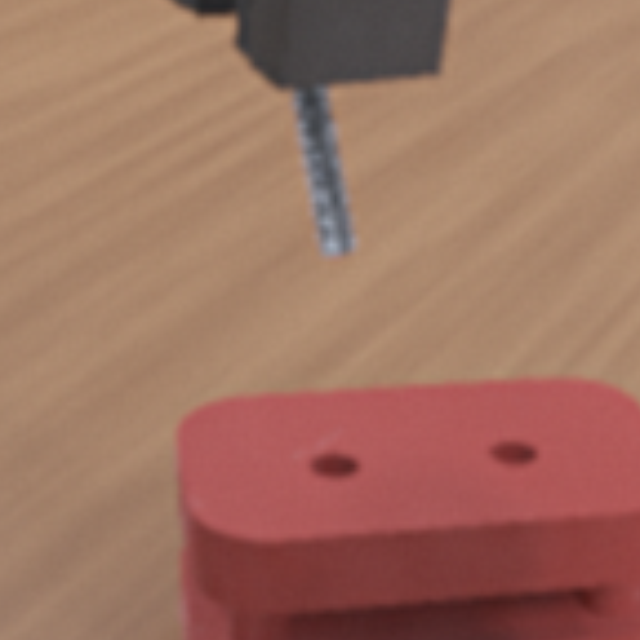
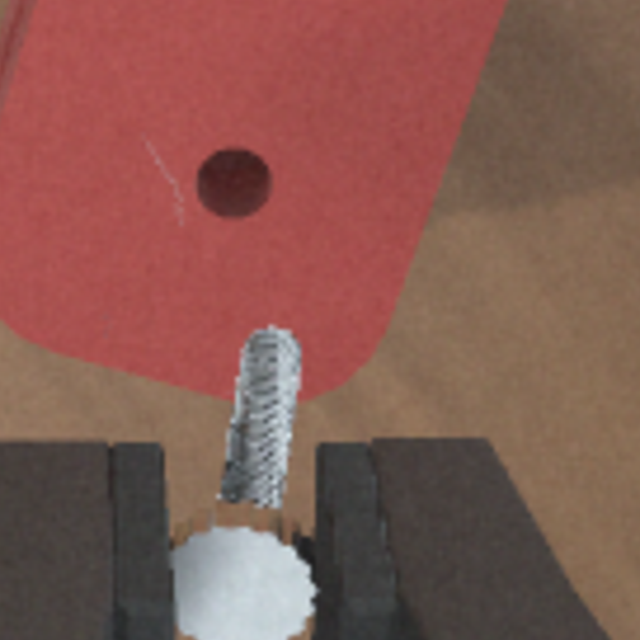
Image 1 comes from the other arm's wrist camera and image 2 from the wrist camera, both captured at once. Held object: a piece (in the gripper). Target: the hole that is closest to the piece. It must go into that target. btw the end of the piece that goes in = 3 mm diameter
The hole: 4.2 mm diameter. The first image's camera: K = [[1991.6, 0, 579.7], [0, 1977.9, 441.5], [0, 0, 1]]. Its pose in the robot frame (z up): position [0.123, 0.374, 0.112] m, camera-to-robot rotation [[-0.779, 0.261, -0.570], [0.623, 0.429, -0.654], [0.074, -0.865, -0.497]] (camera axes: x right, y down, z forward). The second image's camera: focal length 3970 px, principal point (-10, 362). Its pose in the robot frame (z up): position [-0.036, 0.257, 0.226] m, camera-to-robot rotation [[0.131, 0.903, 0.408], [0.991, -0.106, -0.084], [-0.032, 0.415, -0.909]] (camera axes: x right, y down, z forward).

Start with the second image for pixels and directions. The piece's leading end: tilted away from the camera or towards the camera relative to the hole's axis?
towards

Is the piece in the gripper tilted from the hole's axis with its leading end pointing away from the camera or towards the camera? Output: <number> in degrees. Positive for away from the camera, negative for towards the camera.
-7.9

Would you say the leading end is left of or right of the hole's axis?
right

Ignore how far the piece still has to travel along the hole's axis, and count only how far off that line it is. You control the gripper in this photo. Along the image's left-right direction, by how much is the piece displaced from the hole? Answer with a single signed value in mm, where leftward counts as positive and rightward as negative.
-1.4 mm

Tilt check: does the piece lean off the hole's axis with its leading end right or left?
right

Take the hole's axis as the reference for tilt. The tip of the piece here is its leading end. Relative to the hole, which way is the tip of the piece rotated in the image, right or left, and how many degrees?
Right, 6.9 degrees

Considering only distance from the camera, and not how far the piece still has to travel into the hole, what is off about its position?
It is too far from the camera
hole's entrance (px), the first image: (334, 465)
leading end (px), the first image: (338, 250)
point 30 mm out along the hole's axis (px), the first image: (339, 128)
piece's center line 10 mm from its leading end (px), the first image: (316, 129)
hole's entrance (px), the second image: (233, 183)
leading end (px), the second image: (272, 350)
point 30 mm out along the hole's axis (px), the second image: (248, 420)
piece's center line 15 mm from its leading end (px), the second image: (247, 523)
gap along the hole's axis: 2.05 cm
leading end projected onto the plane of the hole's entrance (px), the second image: (260, 194)
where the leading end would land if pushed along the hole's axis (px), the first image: (335, 475)

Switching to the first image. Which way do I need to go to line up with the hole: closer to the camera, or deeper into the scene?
Deeper into the scene.

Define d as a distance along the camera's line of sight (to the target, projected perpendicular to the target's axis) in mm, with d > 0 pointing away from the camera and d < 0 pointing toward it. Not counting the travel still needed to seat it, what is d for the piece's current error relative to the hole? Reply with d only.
-1.6
